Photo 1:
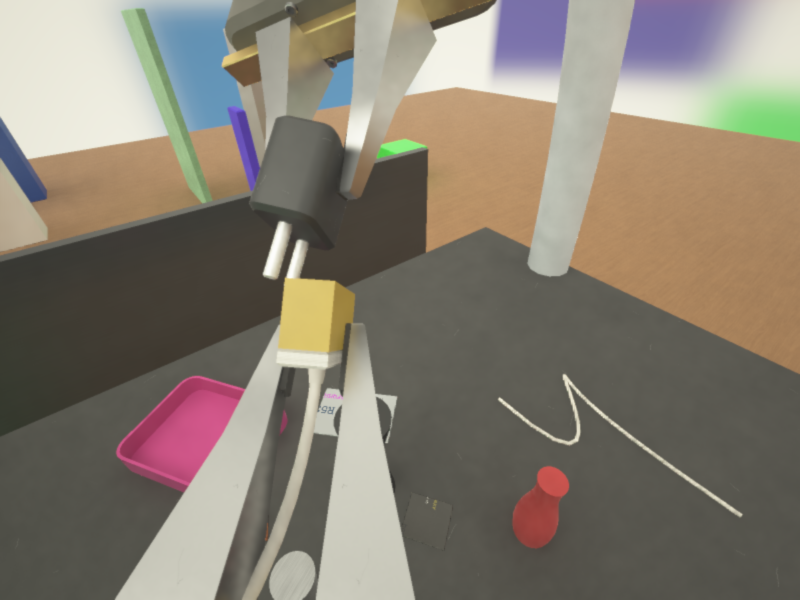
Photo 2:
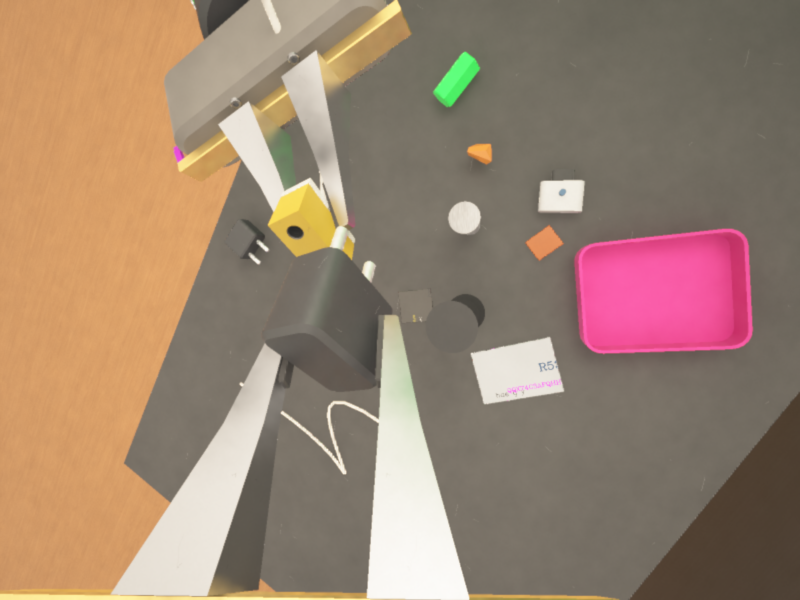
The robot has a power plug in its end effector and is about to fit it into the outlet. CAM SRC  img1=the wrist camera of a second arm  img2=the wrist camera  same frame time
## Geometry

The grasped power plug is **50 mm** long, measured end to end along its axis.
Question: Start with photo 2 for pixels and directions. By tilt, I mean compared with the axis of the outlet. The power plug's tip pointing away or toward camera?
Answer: toward
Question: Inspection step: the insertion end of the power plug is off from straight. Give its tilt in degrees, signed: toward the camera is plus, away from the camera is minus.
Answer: 9°
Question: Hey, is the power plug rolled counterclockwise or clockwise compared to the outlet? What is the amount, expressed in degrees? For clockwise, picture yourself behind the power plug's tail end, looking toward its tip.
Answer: 1° counterclockwise
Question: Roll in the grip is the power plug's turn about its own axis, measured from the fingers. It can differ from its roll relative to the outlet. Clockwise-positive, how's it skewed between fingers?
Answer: -26°
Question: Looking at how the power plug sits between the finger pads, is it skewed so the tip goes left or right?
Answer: right
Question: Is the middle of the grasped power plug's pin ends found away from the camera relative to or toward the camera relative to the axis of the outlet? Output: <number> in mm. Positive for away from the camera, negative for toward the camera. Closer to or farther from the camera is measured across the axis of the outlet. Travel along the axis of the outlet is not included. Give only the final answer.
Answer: -7.2
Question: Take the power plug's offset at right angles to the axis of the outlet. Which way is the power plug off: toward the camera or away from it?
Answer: Toward the camera, 7.2 mm.
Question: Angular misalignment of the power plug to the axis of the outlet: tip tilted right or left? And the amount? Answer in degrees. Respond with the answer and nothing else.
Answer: 5° right
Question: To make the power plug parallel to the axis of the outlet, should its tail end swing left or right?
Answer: right
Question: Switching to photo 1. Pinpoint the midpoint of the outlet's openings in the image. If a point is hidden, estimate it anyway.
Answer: (324, 287)
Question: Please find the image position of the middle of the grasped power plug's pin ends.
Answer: (280, 283)
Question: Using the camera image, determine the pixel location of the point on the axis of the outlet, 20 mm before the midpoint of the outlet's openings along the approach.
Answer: (330, 225)
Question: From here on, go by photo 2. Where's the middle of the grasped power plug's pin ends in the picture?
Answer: (356, 248)
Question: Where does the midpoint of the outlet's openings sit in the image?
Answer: (311, 250)
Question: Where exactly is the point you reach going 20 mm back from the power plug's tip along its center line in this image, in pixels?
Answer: (345, 289)
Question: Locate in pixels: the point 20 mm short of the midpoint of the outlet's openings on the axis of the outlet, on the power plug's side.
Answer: (300, 287)
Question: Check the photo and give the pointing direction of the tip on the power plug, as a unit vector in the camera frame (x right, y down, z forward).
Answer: [0.13, -0.79, 0.60]
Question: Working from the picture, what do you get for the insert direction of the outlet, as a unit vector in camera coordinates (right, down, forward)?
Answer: [0.01, -0.72, 0.70]
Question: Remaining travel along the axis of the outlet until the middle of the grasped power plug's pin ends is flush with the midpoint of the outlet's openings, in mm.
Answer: 0.9 mm
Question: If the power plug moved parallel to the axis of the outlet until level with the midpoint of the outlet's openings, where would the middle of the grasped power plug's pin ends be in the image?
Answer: (357, 246)
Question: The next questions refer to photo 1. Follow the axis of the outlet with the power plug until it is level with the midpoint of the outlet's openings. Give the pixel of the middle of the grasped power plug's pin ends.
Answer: (280, 286)
